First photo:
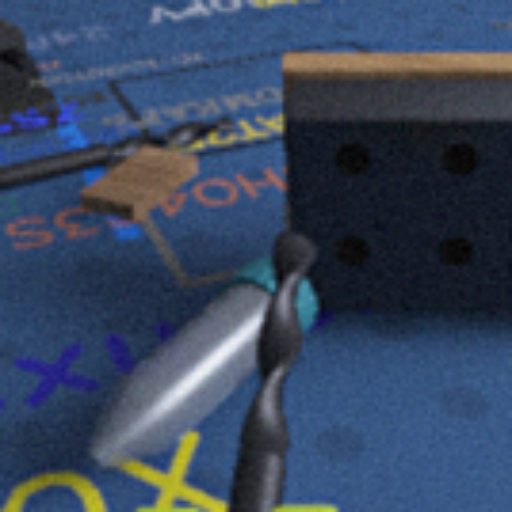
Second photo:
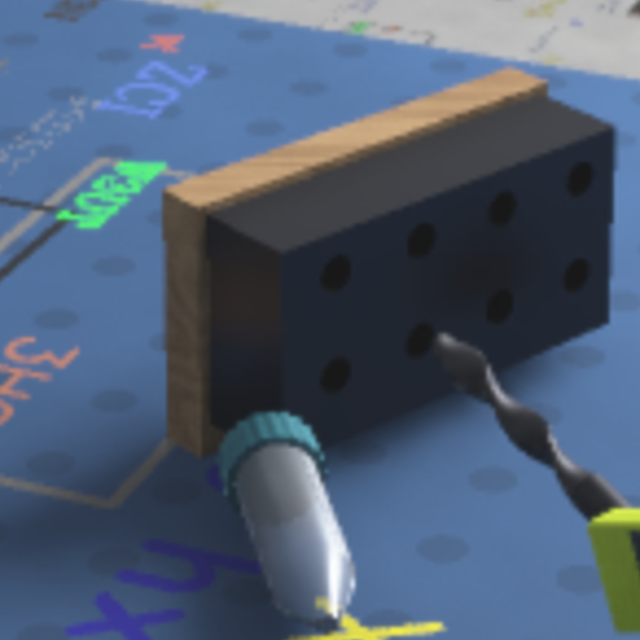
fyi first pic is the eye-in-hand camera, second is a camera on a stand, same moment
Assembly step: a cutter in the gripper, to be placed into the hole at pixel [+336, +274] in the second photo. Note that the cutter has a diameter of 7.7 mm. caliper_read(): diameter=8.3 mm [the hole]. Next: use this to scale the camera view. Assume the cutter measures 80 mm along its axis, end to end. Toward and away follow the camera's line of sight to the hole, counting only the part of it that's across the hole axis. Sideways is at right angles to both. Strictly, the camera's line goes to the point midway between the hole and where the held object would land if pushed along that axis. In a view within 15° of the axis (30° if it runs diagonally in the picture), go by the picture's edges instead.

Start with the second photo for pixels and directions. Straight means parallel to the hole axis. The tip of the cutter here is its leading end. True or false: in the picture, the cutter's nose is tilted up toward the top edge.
True
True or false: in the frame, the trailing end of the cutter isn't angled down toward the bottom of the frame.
False
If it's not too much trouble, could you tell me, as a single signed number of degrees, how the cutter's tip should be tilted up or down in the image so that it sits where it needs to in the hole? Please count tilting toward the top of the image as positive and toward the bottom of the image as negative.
-15°
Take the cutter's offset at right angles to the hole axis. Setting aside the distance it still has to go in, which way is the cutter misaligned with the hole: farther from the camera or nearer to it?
Nearer
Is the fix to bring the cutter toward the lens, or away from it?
Away from the lens, 11.5 mm.
